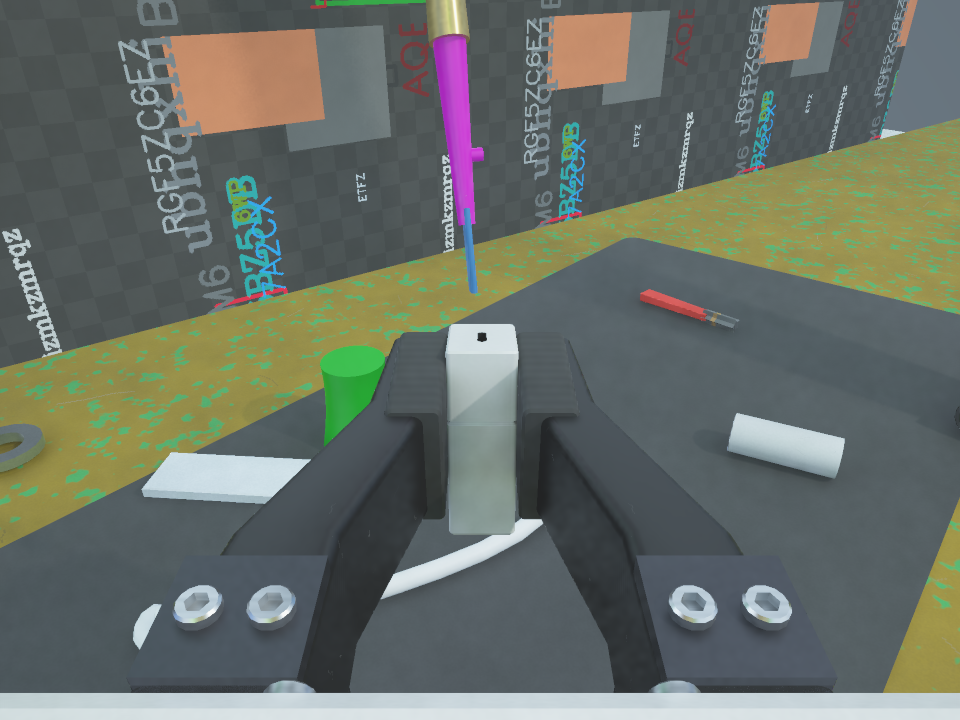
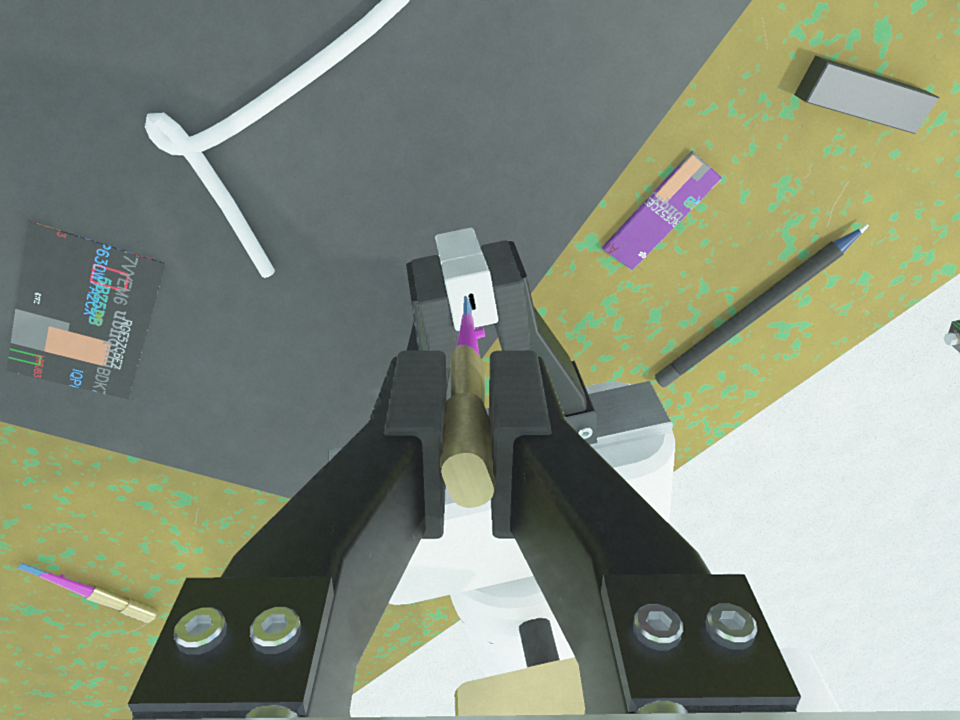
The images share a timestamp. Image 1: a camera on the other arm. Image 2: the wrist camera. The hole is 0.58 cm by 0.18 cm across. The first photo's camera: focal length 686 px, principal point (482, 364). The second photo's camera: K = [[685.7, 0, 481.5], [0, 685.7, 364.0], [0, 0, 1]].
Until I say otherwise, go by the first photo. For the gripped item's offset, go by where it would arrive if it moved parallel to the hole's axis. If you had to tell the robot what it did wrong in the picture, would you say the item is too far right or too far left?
I'd say it's too far left.
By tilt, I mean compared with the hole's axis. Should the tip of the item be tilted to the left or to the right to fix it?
The tip should be tilted to the left.
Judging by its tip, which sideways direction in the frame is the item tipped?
Right
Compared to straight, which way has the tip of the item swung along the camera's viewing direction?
Toward the camera
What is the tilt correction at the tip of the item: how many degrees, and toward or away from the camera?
7° away from the camera
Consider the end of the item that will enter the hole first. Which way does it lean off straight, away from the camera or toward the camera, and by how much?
Toward the camera, 7°
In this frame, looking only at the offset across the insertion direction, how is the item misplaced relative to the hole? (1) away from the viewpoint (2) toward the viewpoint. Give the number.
1
